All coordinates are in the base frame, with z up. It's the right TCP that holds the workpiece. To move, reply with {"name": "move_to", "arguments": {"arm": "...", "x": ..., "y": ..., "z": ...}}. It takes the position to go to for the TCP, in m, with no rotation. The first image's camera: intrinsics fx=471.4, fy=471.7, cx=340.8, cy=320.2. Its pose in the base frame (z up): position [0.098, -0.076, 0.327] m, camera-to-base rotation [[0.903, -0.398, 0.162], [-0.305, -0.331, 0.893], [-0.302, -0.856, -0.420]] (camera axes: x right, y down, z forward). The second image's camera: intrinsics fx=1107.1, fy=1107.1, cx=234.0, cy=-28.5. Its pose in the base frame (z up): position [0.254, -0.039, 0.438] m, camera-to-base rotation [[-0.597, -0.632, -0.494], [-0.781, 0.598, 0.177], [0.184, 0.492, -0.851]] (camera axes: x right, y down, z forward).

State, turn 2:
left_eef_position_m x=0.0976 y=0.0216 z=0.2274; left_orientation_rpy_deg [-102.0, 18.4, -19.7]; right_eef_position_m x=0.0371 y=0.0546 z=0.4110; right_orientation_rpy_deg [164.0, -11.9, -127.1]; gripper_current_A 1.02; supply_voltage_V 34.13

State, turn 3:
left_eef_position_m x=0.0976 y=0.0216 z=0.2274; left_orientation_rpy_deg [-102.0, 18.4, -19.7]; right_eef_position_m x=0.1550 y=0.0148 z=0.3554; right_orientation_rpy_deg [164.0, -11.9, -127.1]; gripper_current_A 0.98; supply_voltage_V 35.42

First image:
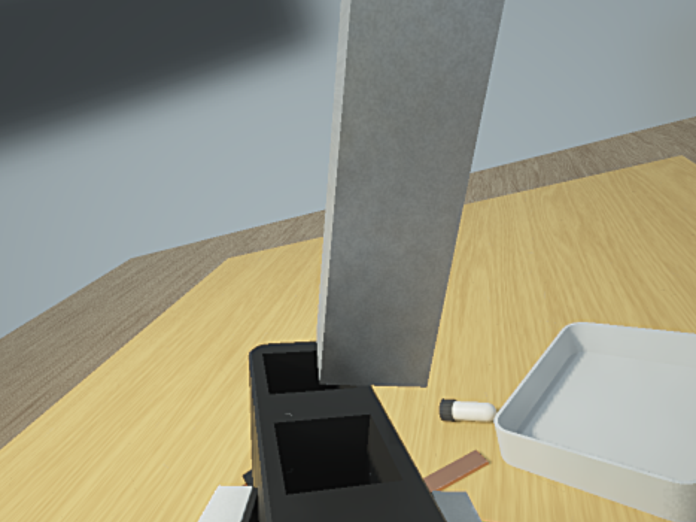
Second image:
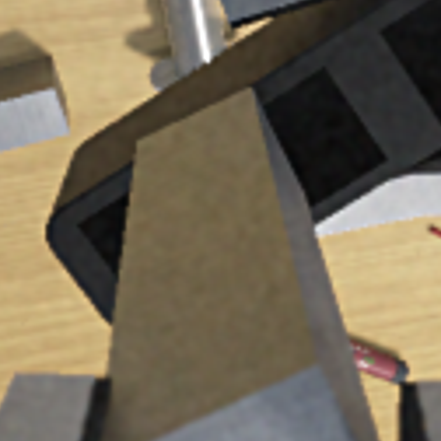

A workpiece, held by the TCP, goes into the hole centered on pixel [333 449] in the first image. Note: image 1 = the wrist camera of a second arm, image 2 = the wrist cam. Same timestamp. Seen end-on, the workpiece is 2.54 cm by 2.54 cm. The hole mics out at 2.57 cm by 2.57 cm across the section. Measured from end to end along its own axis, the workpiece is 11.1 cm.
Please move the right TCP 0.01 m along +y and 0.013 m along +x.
{"name": "move_to", "arguments": {"arm": "right", "x": 0.1680, "y": 0.0248, "z": 0.3554}}
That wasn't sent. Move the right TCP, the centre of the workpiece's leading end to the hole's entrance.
{"name": "move_to", "arguments": {"arm": "right", "x": 0.1375, "y": 0.0020, "z": 0.3440}}
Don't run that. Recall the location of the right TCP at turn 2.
x=0.0371 y=0.0546 z=0.4110
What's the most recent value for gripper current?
0.98 A
